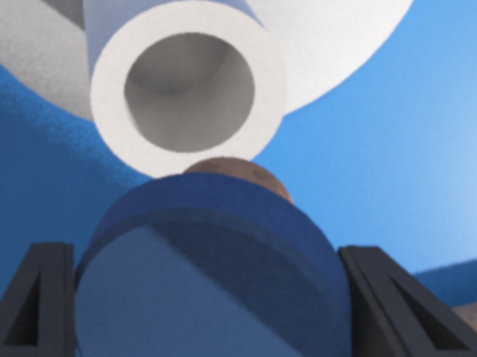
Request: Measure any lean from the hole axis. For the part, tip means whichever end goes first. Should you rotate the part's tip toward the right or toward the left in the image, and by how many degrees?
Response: Toward the left, 16°
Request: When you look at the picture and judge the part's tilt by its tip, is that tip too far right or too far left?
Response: The tip is too far right.
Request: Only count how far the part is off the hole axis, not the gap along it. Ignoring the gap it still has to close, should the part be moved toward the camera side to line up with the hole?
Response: Yes
